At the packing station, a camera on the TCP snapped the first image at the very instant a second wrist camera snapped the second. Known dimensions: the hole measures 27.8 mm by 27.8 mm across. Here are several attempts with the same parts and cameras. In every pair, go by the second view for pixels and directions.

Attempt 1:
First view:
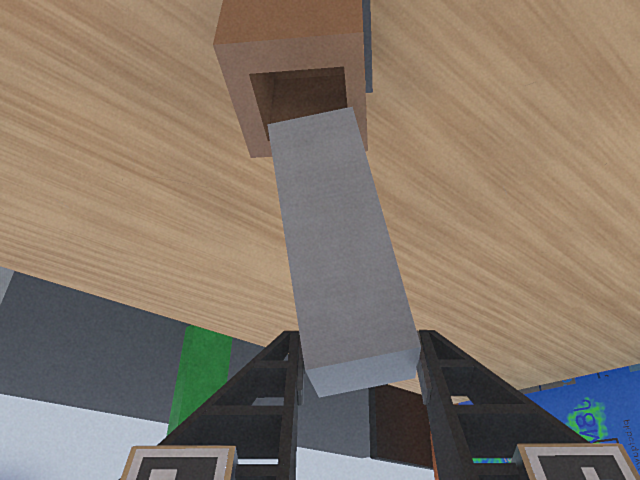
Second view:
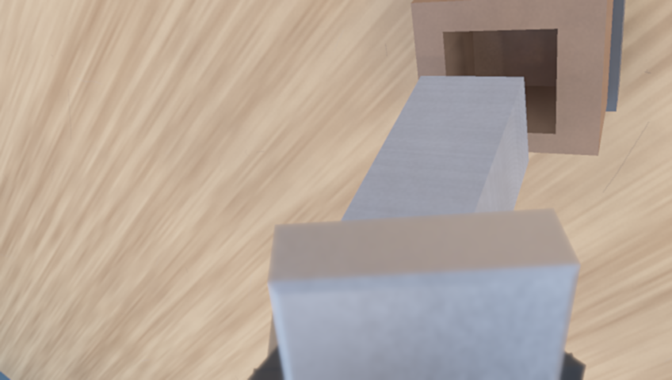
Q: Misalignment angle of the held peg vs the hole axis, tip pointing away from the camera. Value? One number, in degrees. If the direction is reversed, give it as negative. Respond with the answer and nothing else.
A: -11
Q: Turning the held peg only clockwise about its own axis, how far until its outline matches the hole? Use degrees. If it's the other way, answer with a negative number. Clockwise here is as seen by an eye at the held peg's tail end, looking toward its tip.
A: 0
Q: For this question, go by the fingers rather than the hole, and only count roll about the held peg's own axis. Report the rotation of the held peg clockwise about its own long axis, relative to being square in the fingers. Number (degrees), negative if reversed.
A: -6
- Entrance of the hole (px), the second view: (499, 83)
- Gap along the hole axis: 13 mm

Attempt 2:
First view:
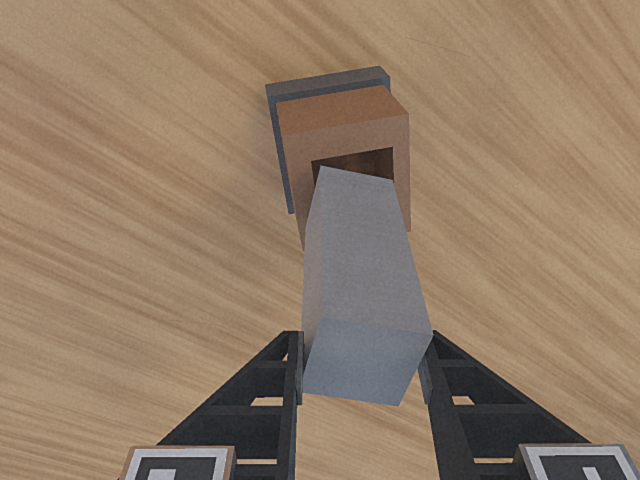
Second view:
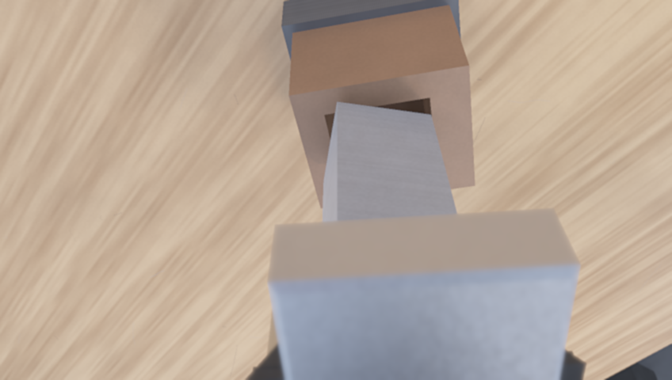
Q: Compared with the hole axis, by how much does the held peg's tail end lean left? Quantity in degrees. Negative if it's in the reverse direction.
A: 0
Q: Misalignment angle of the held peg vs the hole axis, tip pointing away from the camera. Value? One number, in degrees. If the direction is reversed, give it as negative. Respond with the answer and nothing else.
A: +8
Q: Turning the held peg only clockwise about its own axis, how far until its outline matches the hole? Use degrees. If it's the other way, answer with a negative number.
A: -19
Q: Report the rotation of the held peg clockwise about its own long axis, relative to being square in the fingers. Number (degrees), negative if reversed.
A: +13
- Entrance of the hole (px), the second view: (383, 147)
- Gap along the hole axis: 5 mm
